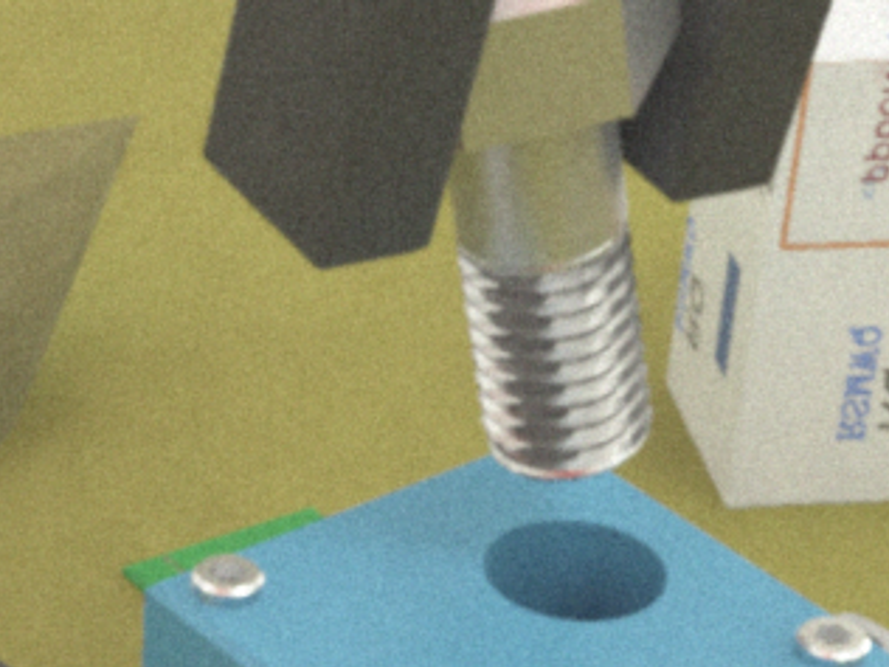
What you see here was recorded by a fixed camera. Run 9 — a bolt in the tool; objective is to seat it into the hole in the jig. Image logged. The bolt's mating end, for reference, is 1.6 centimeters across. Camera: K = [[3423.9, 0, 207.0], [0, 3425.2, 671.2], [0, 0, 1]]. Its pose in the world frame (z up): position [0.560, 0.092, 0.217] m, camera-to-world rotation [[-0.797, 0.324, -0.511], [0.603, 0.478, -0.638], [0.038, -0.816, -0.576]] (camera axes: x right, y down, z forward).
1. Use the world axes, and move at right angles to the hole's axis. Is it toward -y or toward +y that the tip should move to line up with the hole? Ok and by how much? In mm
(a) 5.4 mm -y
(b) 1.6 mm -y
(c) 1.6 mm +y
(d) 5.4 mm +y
d
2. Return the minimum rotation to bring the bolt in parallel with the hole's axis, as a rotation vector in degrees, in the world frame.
[-2, -13, 0]
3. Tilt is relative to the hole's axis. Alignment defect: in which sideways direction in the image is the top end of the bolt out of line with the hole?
Left
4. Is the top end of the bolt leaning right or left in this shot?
Left.
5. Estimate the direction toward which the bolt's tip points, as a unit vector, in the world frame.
[-0.23, 0.04, -0.97]
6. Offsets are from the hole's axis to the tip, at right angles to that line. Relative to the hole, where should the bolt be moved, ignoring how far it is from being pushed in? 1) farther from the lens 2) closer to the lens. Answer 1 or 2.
2
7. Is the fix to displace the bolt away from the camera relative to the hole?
No
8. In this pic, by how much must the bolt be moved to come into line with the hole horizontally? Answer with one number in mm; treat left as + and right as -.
-2.0 mm
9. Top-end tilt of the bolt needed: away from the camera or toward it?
The top end needs tilting 8° away from the camera.
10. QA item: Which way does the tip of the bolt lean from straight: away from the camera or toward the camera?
The tip leans 8° away from the camera.
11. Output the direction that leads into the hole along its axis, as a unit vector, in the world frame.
[0.00, 0.00, -1.00]
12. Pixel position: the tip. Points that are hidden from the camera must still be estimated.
[569, 433]
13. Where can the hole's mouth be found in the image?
[574, 569]
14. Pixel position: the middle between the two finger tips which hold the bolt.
[491, 177]
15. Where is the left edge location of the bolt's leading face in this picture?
[492, 436]
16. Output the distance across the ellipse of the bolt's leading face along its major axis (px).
155 px
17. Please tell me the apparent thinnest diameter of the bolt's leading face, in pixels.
94 px
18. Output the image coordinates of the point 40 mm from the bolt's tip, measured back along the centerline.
[520, 70]
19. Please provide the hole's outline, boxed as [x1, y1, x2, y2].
[483, 520, 666, 621]
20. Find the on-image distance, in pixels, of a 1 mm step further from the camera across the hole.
5.8
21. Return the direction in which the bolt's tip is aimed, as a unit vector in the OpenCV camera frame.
[0.17, 0.74, 0.65]
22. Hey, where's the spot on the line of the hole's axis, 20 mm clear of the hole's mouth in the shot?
[596, 387]
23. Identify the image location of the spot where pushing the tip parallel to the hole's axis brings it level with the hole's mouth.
[557, 535]
